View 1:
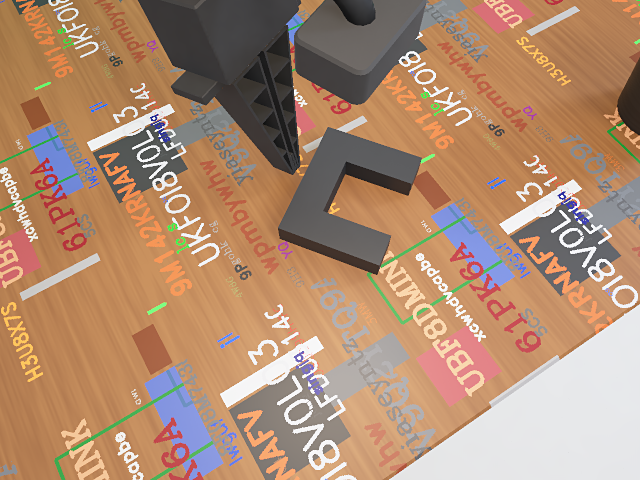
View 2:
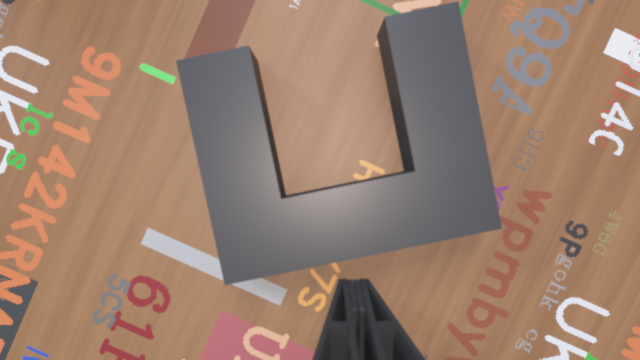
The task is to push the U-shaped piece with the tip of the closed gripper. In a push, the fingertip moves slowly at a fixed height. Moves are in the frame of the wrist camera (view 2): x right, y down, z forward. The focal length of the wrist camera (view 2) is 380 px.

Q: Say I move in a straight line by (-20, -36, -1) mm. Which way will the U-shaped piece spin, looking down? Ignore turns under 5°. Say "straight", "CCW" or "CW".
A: CW
